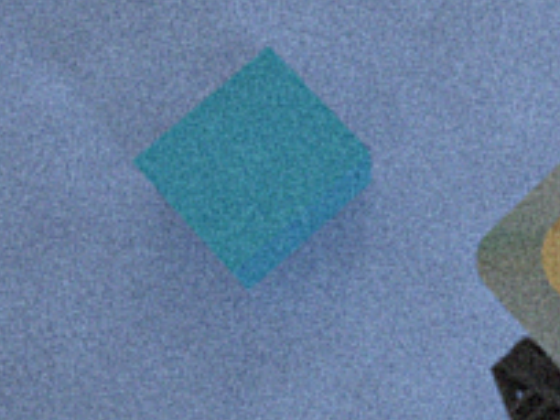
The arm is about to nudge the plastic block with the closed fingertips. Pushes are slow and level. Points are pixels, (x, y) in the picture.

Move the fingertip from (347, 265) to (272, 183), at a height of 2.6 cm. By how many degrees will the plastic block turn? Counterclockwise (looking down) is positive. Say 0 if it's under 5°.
0
